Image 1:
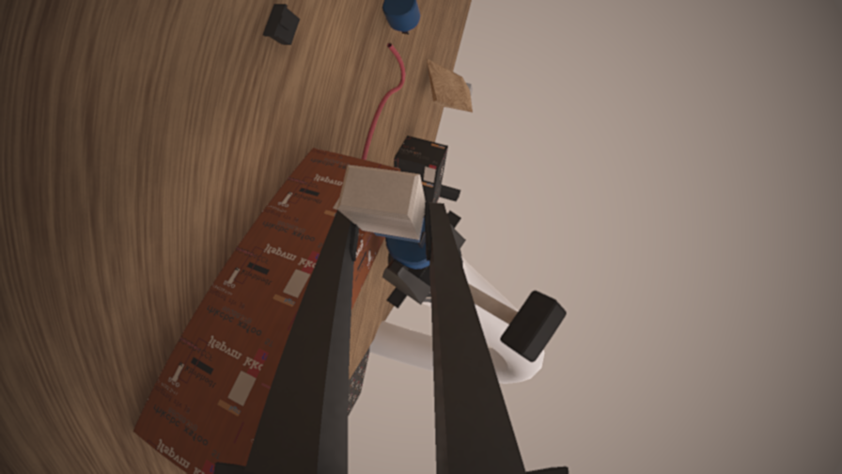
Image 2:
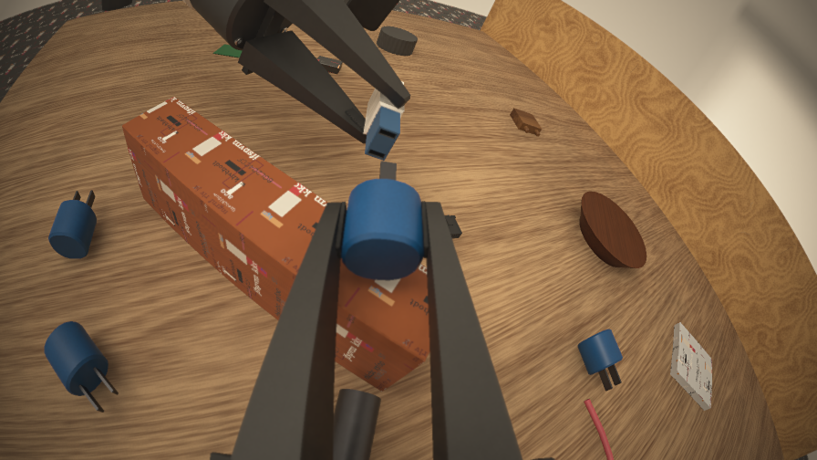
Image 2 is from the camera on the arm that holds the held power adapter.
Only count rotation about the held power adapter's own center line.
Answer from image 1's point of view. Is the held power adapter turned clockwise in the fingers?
No

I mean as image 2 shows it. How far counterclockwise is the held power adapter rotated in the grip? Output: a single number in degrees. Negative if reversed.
-12

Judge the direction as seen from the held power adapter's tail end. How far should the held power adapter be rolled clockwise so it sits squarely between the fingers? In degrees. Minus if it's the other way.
-12

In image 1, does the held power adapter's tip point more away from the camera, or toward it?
Toward

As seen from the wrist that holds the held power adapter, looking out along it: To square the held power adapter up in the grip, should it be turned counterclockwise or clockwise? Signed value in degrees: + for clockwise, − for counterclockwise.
-12
